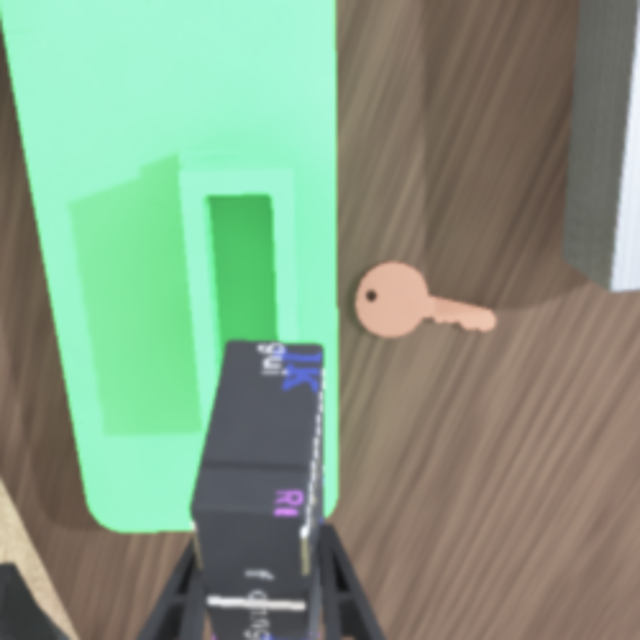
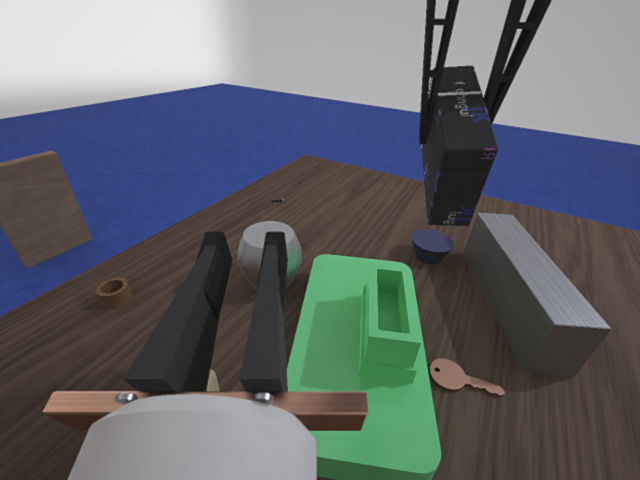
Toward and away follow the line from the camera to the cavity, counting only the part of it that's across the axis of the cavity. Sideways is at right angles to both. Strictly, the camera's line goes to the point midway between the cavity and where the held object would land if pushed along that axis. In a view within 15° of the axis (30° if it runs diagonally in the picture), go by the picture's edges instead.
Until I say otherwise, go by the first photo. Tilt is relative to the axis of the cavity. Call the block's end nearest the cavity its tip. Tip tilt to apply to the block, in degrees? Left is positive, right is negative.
+6°
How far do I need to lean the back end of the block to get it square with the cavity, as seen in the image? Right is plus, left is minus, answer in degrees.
6°
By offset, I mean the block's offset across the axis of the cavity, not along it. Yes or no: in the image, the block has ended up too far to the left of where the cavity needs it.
No
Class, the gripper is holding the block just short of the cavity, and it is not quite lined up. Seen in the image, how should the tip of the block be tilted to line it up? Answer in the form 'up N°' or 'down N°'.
down 20°
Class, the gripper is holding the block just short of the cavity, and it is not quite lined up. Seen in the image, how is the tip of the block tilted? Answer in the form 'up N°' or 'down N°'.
up 20°
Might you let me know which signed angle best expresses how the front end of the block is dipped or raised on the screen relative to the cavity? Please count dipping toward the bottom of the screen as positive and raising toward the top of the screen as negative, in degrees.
-20°
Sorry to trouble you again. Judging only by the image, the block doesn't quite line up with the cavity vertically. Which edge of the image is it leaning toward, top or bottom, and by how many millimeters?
Bottom, 8.8 mm
